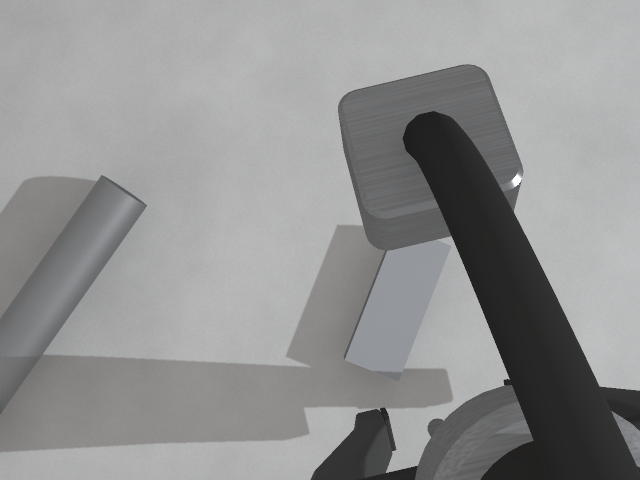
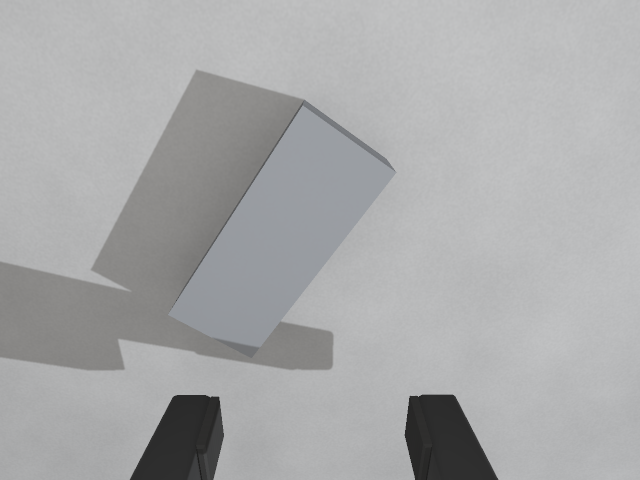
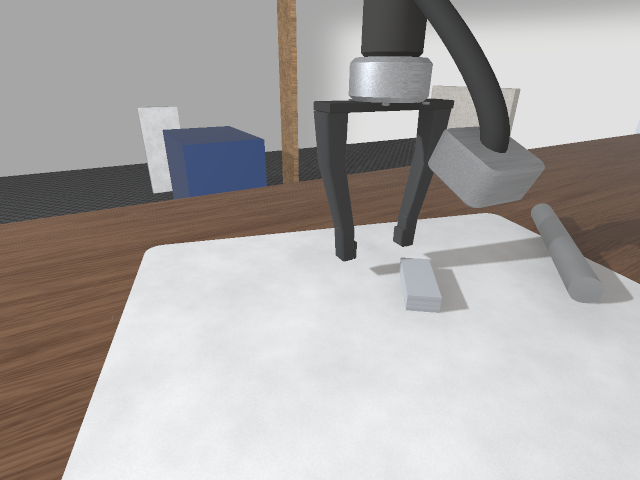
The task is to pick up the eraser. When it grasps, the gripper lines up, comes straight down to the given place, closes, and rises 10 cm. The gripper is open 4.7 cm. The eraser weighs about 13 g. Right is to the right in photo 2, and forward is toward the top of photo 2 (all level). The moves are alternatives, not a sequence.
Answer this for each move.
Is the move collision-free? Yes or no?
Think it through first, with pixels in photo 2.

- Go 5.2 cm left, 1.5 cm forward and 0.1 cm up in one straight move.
Path of the gripper's tip: (314, 415) to (95, 374)
Height above the table: 1.7 cm to 1.8 cm
Nothing is in the way.
Answer: Yes

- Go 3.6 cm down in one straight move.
Path of the gripper's tip: (314, 415) to (314, 330)
Height above the table: 1.7 cm to -1.9 cm
After 1.8 cm, a finger hits the table at (402, 350).
Answer: No
